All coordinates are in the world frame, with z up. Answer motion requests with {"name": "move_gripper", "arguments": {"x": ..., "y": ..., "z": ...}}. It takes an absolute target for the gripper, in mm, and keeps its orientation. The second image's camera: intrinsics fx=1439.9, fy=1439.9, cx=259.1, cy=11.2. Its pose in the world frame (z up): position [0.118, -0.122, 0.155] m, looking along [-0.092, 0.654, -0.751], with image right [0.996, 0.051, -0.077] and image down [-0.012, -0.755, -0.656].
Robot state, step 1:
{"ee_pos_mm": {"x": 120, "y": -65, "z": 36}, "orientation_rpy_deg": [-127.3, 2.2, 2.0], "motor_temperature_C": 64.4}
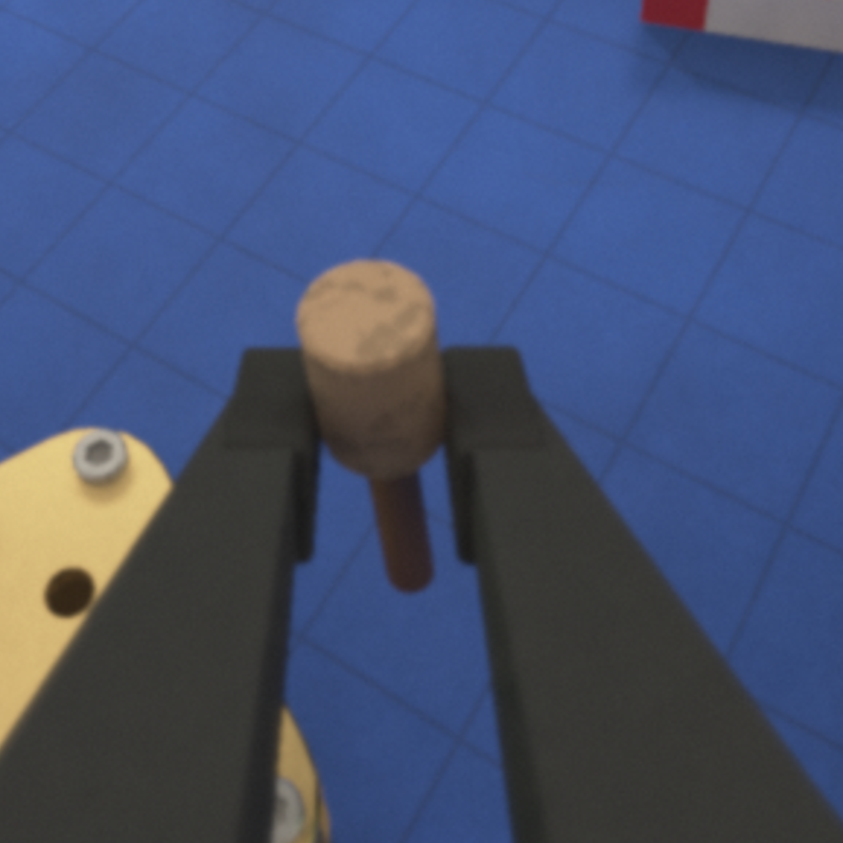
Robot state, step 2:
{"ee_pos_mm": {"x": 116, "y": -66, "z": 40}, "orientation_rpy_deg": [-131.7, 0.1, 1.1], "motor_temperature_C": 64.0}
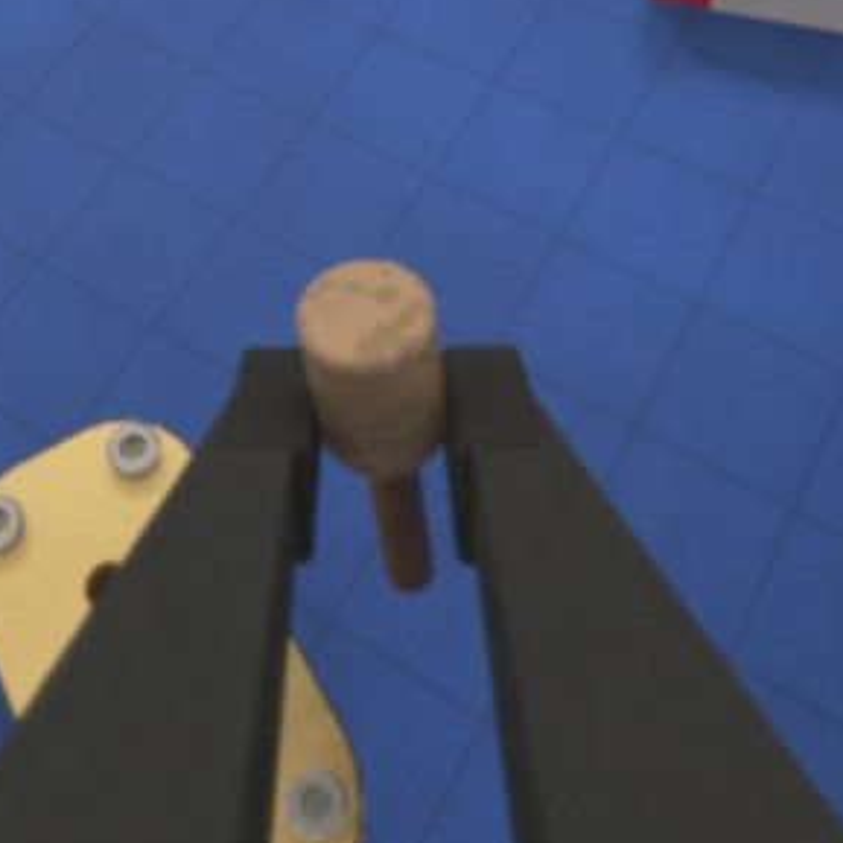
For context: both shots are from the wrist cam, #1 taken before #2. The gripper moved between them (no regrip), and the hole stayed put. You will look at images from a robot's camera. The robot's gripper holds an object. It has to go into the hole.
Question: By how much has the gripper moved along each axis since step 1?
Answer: {"x": -4, "y": -1, "z": 4}
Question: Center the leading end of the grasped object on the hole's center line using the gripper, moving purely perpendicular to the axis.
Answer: {"name": "move_gripper", "arguments": {"x": 86, "y": -65, "z": 40}}
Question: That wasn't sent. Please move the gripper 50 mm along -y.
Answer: {"name": "move_gripper", "arguments": {"x": 116, "y": -116, "z": 40}}
